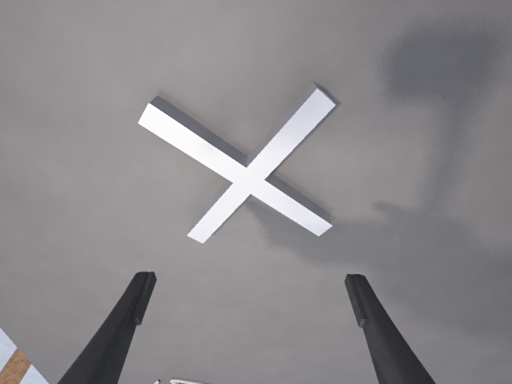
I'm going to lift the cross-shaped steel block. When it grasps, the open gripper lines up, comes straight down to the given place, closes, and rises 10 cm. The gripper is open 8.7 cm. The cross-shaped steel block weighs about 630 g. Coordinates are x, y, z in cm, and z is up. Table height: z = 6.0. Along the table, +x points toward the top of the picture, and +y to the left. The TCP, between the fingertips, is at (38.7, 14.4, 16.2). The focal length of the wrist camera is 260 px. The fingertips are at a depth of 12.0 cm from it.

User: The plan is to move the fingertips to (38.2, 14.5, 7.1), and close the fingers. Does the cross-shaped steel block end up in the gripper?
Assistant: Yes
